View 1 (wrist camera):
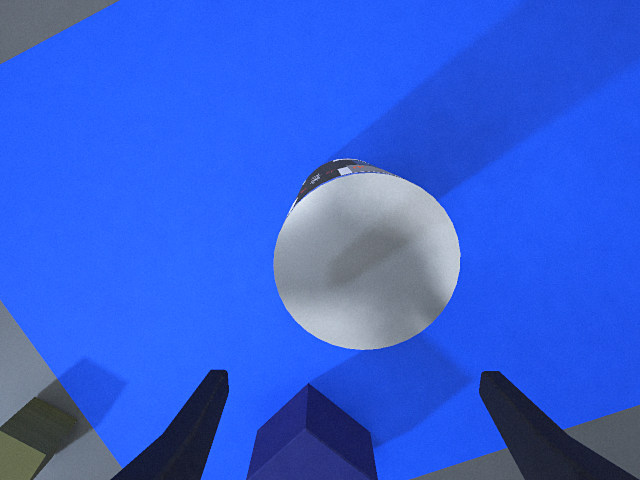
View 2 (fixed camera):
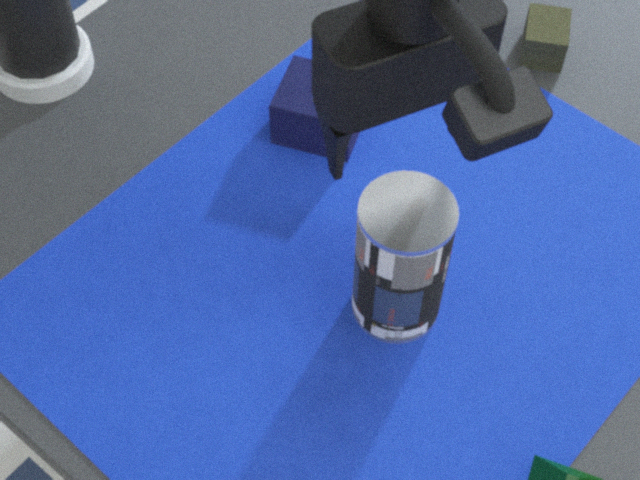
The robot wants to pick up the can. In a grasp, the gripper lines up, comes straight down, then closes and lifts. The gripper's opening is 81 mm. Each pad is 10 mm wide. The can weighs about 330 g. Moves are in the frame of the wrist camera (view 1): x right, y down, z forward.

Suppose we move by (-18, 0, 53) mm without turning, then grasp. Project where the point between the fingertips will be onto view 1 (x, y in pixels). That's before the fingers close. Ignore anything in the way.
(305, 336)

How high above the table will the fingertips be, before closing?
91 mm

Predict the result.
The fingers miss it, and close on air.
